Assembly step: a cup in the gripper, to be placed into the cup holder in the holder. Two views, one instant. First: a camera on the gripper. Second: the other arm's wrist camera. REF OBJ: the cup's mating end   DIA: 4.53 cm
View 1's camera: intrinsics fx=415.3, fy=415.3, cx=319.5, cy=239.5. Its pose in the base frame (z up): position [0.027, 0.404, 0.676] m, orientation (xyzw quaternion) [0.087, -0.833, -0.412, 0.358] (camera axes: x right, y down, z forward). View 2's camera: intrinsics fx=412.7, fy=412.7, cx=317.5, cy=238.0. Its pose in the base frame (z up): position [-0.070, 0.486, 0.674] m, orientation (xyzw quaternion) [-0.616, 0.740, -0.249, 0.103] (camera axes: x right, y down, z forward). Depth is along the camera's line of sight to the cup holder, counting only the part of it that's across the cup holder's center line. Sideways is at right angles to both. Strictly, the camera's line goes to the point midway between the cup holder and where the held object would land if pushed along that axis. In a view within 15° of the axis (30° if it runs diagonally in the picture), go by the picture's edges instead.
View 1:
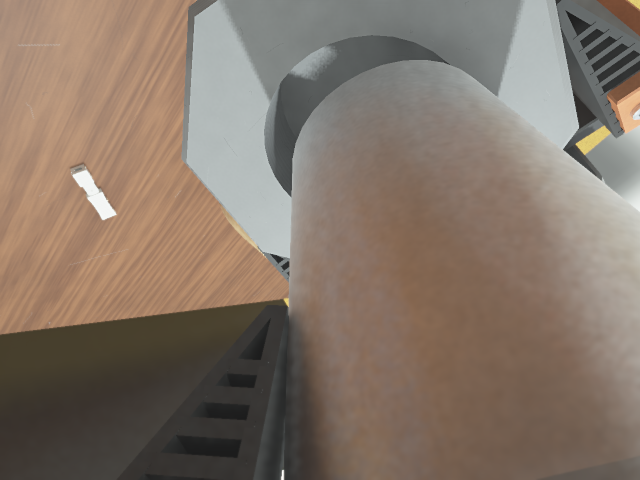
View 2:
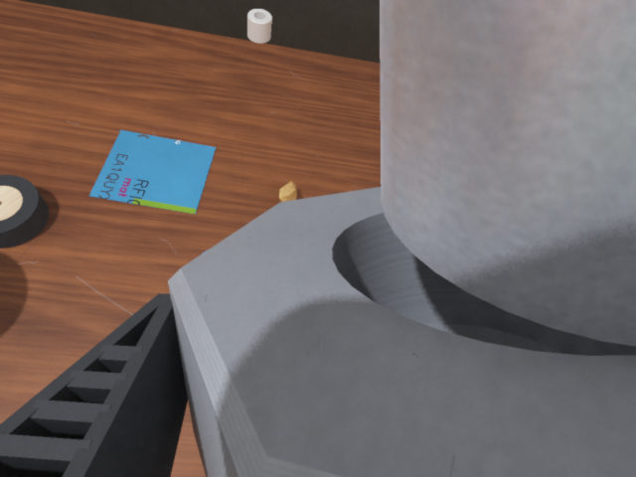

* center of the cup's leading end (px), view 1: [393, 159]
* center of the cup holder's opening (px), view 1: [367, 146]
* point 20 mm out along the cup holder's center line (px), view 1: [368, 196]
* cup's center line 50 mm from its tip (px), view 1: [483, 371]
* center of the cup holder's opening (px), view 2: [501, 250]
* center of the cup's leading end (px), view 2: [553, 213]
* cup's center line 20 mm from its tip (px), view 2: [622, 49]
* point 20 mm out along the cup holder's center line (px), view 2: [522, 107]
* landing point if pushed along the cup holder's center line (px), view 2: [544, 260]
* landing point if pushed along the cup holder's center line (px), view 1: [391, 144]

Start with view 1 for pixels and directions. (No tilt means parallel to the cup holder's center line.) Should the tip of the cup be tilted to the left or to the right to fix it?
The tip should be tilted to the right.

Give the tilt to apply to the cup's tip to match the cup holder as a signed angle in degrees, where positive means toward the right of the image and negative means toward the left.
+12°

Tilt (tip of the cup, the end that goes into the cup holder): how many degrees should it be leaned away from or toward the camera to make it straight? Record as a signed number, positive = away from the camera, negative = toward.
9°

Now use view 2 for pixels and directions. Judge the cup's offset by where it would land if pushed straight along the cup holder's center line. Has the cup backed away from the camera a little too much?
No

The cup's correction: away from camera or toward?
Away from the camera.
